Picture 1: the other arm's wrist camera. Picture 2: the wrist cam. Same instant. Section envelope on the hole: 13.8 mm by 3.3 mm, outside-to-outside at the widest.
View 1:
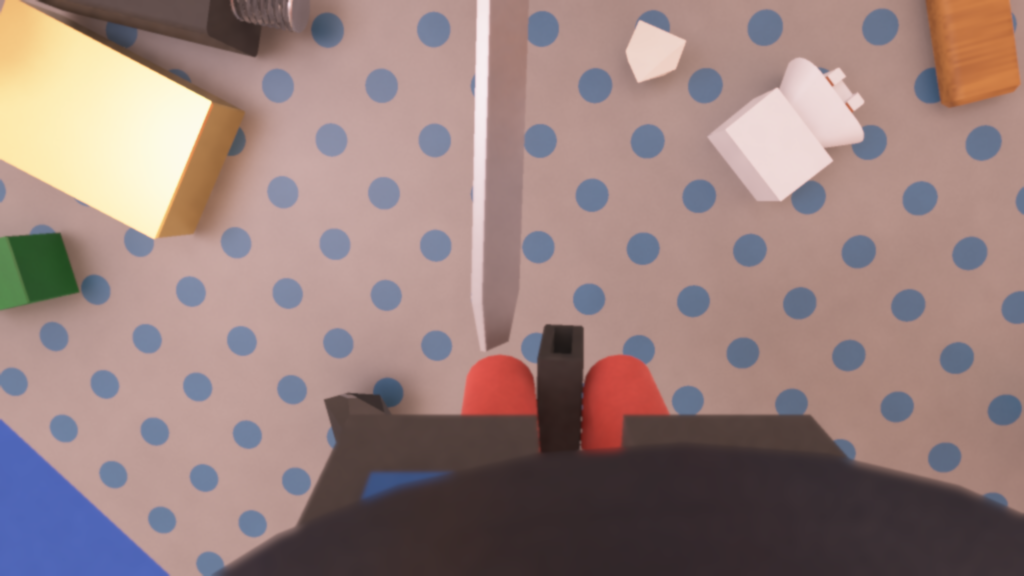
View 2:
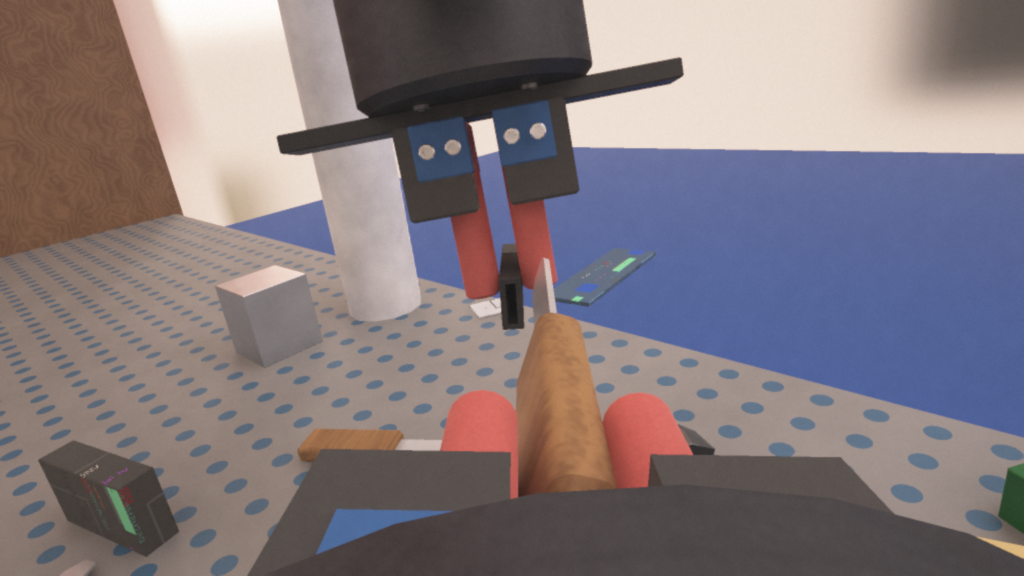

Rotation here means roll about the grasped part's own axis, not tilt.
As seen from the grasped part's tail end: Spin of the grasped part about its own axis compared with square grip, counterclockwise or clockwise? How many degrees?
clockwise, 15°
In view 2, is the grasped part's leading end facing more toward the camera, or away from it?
away
